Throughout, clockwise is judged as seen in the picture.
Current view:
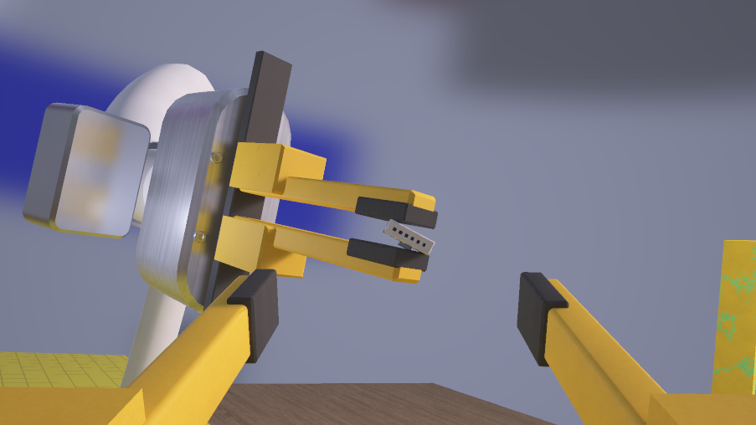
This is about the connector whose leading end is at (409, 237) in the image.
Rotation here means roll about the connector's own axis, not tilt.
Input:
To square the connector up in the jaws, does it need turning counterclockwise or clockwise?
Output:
Counterclockwise
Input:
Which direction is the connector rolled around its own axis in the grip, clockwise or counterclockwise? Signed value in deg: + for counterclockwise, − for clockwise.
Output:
-17
